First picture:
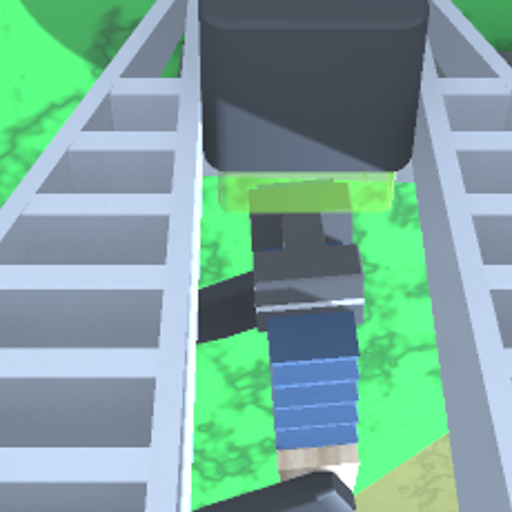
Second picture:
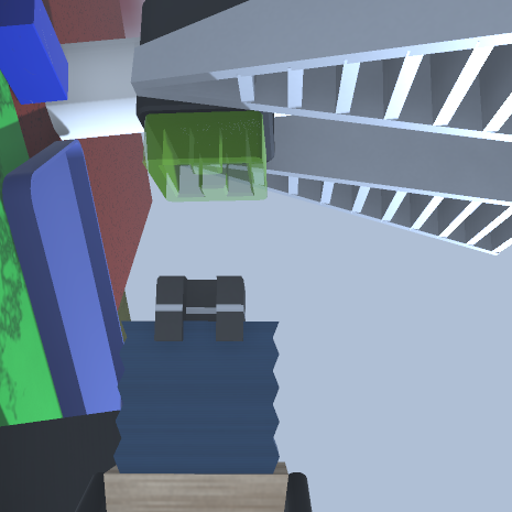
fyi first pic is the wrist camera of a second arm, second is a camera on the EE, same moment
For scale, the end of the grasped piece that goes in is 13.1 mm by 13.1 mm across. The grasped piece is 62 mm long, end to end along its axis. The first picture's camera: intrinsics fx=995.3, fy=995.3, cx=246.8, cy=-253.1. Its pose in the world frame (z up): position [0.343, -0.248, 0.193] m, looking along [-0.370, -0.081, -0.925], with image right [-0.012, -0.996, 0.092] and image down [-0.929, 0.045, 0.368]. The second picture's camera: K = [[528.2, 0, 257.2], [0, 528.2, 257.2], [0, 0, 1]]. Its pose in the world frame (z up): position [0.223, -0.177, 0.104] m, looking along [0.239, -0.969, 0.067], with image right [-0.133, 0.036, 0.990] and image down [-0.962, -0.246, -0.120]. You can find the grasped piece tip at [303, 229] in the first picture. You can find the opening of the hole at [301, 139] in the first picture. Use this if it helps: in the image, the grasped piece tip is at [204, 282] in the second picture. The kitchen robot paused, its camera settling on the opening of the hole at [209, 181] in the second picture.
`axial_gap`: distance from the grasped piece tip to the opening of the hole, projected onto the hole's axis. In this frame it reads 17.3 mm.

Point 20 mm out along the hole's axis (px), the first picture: [297, 248]
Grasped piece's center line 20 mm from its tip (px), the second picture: [201, 409]
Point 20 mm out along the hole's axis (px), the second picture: [207, 297]
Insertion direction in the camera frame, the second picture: [0.00, -0.97, 0.25]
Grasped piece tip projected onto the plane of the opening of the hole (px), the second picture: [206, 183]
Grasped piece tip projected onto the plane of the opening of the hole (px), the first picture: [307, 134]

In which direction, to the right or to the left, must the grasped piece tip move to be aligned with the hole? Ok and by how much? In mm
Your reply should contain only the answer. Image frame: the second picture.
0 mm

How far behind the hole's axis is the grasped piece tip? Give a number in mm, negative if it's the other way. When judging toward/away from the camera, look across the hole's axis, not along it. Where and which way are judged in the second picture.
1

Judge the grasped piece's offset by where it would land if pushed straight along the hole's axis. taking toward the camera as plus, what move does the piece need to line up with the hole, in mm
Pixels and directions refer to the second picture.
+1 mm

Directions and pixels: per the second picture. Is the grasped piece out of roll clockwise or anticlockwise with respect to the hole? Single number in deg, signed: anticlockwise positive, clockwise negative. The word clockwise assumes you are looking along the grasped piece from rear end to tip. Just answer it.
-3

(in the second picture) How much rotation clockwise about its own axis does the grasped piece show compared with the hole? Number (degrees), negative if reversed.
3

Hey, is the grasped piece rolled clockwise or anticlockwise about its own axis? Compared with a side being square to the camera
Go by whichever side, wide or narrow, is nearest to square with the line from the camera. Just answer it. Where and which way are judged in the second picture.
Anticlockwise

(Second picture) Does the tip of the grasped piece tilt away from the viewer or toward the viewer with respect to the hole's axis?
Toward

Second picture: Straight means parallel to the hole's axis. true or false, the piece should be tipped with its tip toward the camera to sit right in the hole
false

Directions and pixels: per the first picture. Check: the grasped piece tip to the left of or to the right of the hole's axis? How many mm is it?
1 mm right

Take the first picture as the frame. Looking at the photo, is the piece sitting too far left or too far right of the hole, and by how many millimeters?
Too far right, 1 mm

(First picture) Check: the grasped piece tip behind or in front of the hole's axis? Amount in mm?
1 mm behind
